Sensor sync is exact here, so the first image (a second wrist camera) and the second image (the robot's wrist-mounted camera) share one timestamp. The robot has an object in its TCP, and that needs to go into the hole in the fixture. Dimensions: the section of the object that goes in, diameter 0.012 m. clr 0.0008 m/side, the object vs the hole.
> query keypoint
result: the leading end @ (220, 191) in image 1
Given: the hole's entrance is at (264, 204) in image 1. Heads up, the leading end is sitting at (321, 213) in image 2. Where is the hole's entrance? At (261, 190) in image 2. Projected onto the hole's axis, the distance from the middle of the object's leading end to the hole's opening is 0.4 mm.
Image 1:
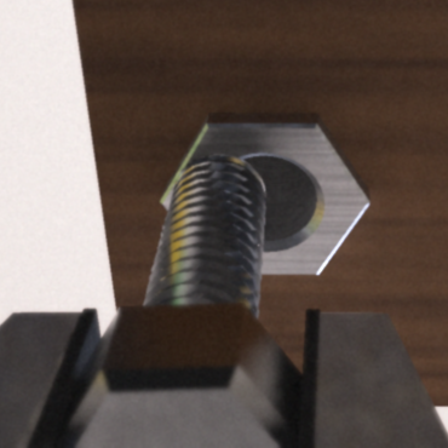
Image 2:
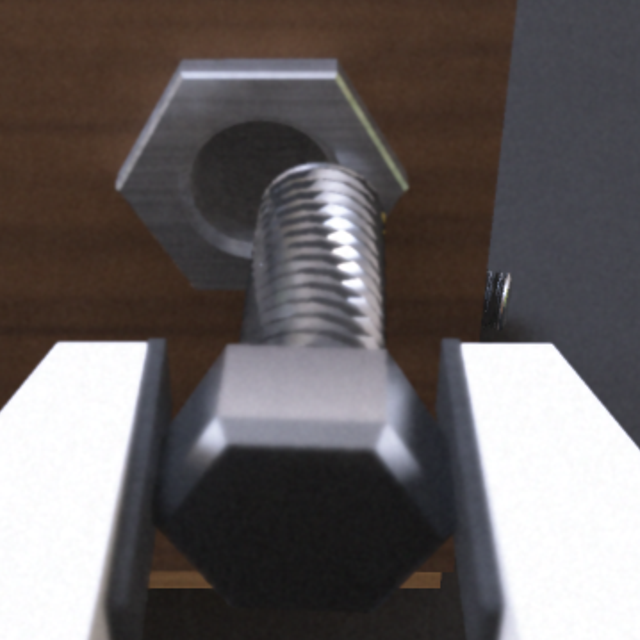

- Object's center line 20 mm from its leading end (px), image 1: (202, 302)
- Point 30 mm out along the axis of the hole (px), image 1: (236, 396)
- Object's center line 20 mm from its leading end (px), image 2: (312, 351)
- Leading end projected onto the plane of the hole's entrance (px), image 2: (321, 210)
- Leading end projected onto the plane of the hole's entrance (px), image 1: (220, 189)
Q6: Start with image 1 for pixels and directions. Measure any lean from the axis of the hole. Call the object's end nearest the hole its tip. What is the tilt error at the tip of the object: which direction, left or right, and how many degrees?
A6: Left, 2°
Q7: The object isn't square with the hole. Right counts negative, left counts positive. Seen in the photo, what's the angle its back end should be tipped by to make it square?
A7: 2°
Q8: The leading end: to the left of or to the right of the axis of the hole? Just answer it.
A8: Left
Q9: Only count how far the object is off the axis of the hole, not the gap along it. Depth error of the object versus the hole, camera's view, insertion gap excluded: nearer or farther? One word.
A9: nearer
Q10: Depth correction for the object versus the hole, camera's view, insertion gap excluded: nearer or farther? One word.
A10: farther
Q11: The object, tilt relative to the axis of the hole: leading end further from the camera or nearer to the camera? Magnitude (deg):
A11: 1° further
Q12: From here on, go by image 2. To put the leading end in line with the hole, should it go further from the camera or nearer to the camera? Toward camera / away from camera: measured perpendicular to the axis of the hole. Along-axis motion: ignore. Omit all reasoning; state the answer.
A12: Nearer
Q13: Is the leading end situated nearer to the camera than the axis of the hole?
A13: No
